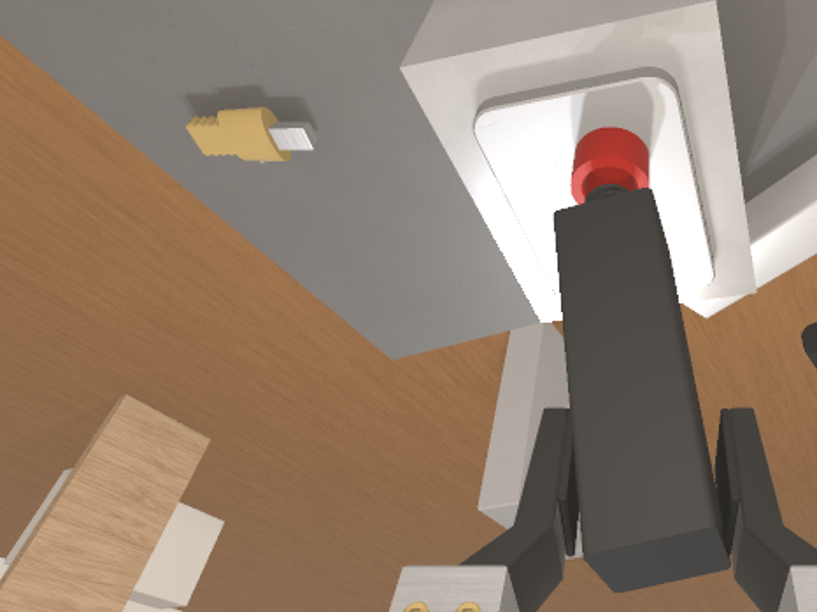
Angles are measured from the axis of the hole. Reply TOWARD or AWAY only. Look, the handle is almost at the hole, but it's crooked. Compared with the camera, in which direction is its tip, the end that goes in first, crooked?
AWAY
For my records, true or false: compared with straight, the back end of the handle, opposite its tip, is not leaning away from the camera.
True
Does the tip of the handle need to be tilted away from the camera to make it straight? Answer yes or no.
no
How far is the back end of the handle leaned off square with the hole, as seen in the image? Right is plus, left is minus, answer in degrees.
7.7°
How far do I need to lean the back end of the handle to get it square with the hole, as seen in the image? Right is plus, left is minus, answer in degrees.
-7.7°
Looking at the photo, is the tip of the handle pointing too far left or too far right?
It's pointing too far left.
